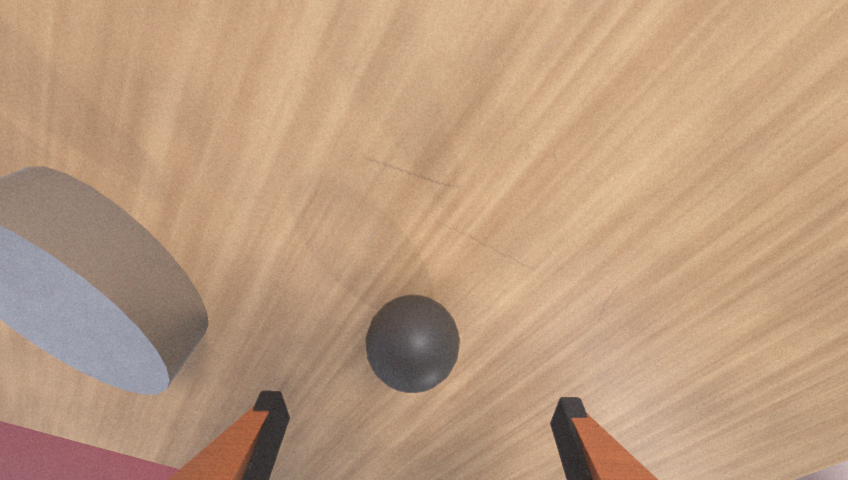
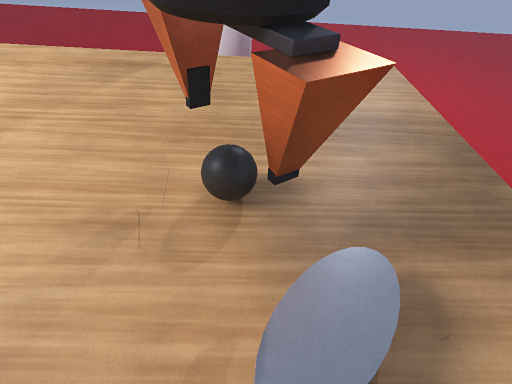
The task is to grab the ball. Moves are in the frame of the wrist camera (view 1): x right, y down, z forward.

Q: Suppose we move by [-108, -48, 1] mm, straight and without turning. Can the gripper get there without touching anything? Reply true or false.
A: false

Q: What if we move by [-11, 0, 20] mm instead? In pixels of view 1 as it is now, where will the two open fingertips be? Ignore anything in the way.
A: [278, 380] and [505, 385]

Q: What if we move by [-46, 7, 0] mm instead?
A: [144, 425] and [411, 430]
